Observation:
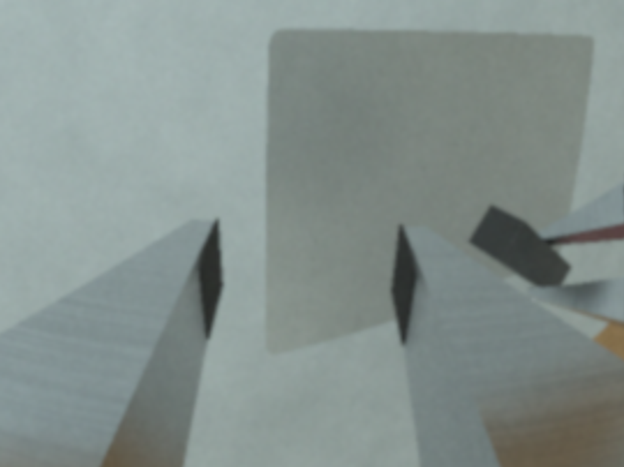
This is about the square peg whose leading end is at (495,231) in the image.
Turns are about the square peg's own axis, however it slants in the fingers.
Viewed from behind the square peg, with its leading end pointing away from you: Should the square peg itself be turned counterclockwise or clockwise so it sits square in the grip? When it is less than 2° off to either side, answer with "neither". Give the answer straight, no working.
Clockwise
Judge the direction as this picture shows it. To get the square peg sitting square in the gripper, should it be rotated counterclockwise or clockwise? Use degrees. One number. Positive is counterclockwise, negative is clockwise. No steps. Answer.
31.2
